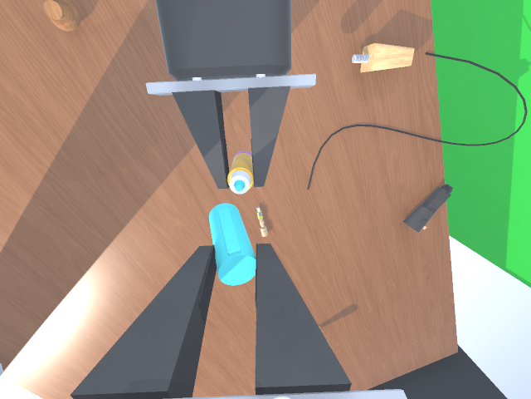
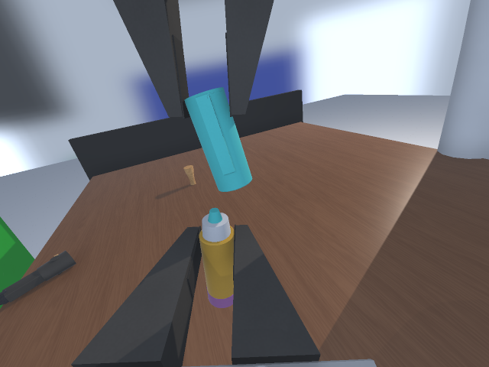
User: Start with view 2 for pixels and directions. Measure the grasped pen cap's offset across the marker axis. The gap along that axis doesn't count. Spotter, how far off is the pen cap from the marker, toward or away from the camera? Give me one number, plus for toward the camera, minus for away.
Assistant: -15 mm
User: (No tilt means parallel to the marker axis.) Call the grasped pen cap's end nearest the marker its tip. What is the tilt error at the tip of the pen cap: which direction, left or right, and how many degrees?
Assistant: Right, 15°
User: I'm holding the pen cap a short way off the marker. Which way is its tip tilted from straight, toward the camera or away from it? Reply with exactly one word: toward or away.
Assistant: toward
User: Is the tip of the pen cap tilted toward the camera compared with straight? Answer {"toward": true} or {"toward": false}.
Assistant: {"toward": true}
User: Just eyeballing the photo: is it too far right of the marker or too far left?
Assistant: It's too far right.
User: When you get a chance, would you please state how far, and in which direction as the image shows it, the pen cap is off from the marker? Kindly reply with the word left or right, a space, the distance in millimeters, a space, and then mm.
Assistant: right 12 mm
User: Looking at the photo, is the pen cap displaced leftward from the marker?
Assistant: No
